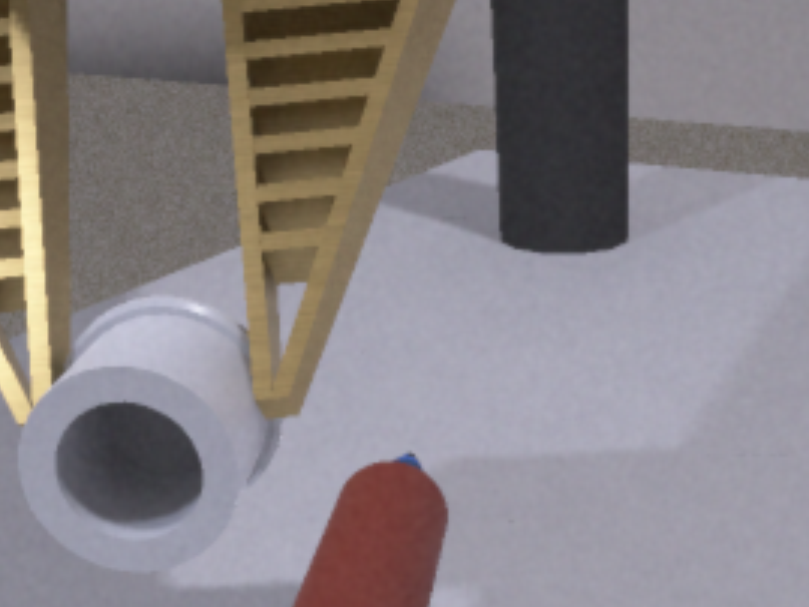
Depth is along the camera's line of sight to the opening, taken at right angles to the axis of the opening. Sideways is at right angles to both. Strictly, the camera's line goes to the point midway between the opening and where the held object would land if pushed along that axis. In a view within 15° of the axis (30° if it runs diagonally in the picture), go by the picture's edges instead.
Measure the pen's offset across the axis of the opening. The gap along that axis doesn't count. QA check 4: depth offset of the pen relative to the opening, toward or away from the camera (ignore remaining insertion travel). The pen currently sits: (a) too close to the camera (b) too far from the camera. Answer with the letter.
a
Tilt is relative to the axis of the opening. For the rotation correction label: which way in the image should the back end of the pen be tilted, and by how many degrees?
Right, 3°
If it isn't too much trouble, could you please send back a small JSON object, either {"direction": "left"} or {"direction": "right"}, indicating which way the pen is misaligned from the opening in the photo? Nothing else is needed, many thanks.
{"direction": "right"}
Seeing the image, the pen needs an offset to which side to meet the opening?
The left
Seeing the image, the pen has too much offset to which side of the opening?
The right
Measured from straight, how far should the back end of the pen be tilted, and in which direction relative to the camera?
2°, toward the camera
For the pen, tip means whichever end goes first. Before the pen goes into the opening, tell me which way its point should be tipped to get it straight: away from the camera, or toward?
Away
